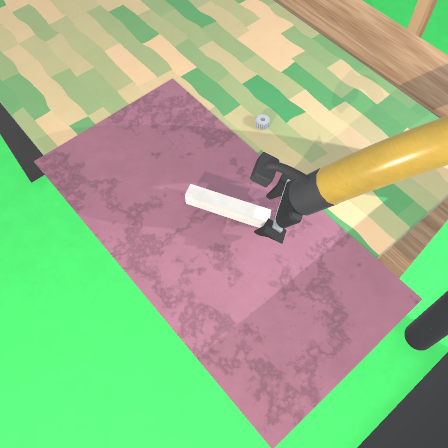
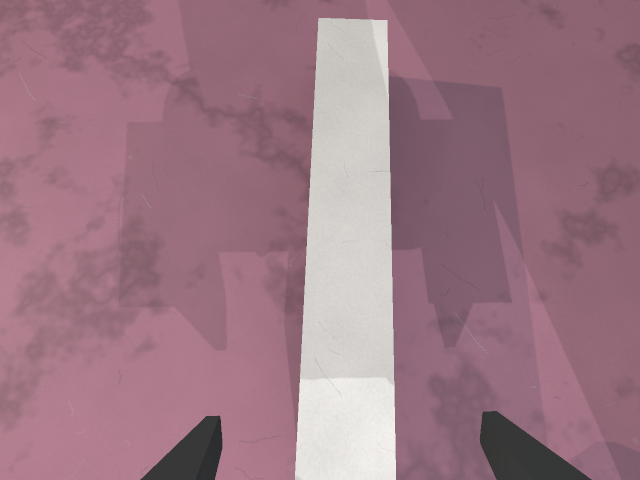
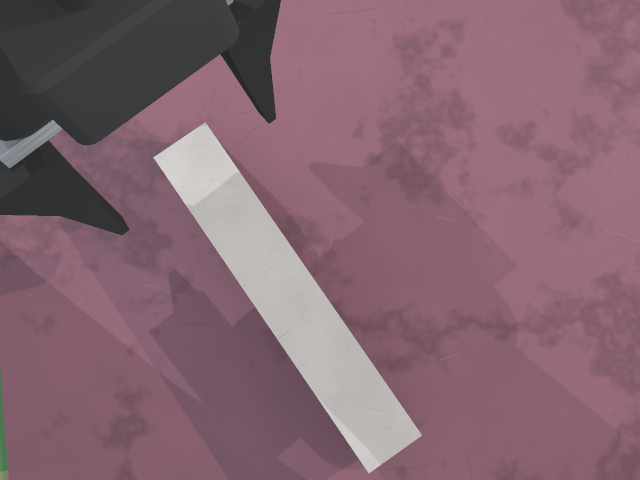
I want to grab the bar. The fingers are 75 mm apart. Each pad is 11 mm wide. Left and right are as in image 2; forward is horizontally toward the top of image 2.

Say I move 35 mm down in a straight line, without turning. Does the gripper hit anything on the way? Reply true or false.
true
